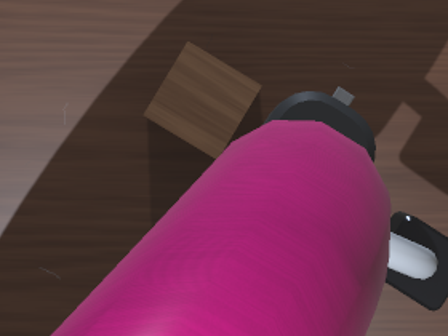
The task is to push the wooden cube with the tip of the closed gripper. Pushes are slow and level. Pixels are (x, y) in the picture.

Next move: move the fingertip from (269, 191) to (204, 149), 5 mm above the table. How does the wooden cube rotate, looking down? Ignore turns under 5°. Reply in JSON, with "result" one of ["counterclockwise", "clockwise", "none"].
{"result": "clockwise"}
